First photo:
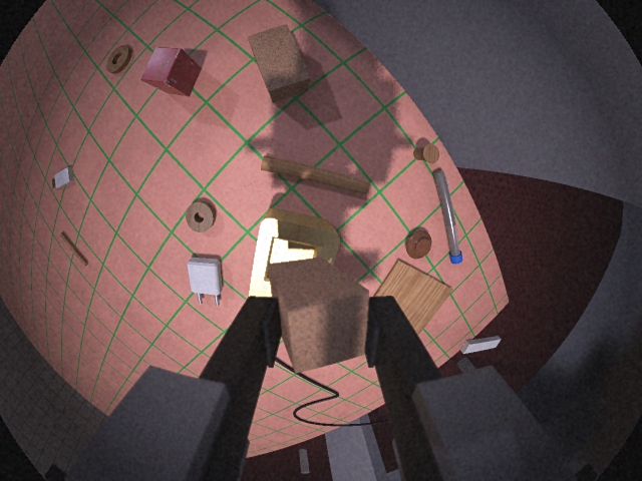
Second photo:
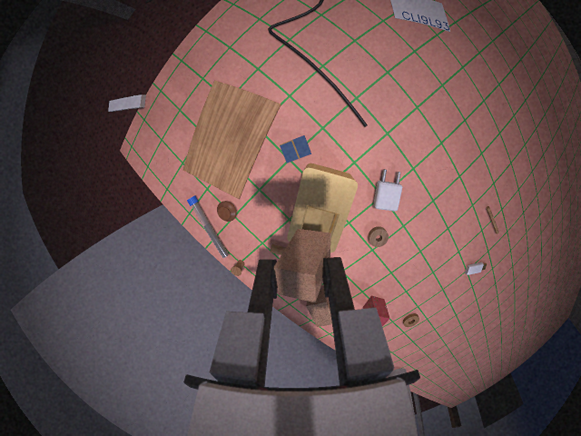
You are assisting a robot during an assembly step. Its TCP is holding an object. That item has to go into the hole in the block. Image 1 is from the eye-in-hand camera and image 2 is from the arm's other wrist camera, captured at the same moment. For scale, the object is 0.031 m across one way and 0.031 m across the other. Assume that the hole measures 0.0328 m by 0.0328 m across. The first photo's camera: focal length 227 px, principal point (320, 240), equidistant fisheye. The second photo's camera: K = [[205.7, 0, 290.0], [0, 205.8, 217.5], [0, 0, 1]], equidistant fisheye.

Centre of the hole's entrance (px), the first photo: (291, 264)
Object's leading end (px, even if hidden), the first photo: (296, 285)
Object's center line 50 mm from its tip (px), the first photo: (327, 329)
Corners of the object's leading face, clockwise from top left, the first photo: (268, 263), (320, 257), (321, 303), (274, 311)
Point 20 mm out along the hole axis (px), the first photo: (291, 277)
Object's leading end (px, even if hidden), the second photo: (314, 244)
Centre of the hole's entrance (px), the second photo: (318, 224)
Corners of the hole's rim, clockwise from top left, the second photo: (307, 207), (337, 215), (328, 241), (300, 233)
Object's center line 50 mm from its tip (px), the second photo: (297, 282)
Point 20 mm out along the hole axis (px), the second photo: (318, 232)
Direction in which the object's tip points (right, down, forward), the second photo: [0.35, -0.48, 0.80]
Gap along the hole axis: 37.1 mm
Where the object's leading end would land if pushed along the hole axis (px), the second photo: (315, 227)
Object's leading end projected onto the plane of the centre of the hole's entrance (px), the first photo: (295, 259)

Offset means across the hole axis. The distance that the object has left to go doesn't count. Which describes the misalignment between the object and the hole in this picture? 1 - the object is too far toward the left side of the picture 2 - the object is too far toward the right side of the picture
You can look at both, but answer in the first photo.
2

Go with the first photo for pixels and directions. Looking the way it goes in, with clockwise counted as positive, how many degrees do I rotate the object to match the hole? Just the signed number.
+15

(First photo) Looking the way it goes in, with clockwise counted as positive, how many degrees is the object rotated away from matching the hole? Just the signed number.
-15

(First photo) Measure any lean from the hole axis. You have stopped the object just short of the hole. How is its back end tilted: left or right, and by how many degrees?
Right, 13°

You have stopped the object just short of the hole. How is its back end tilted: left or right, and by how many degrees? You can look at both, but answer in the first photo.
Right, 13°

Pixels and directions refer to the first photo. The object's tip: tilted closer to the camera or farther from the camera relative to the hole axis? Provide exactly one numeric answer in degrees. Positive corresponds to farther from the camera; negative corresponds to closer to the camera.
8

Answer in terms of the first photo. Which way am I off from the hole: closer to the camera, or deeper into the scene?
Closer to the camera.

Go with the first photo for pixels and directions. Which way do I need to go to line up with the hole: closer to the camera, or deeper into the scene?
Deeper into the scene.

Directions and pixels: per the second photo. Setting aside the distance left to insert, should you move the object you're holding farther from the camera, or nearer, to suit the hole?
Nearer

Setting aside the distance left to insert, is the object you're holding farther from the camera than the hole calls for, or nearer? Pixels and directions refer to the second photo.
Farther
